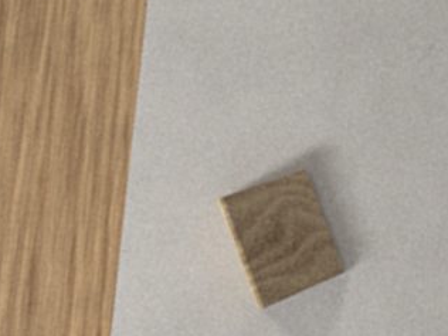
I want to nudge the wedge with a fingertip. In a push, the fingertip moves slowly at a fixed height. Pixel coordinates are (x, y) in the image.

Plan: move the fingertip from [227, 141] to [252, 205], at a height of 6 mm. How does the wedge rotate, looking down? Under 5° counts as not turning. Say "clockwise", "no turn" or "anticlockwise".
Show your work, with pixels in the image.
In the image, it goes mostly down.
The center of mass is at [270, 240].
The push's line passes through the center of mass.
Pushing down, through the center of mass, slides it with almost no turn.
Answer: no turn
